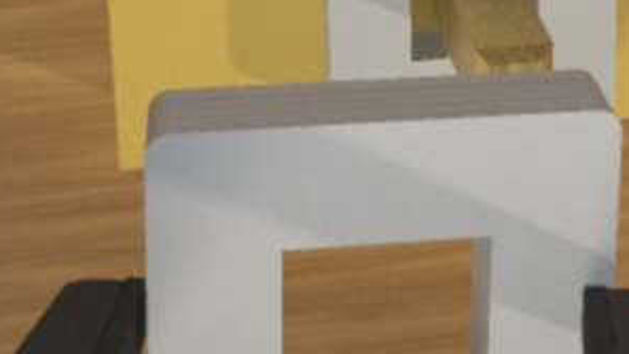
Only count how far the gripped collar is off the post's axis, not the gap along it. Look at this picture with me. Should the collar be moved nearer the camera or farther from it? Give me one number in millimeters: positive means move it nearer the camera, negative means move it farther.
-9.5 mm
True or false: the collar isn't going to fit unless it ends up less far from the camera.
False
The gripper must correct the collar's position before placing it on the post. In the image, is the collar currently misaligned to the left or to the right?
To the left
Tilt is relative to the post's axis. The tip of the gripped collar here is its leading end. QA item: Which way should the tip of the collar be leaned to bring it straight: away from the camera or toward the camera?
The tip should be leaned 3° toward the camera.
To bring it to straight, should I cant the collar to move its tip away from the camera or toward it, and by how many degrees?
Tip toward the camera, 3°
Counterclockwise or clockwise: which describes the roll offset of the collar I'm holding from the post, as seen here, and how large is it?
Clockwise, 2°.
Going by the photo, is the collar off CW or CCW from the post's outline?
It's off 2° CW.
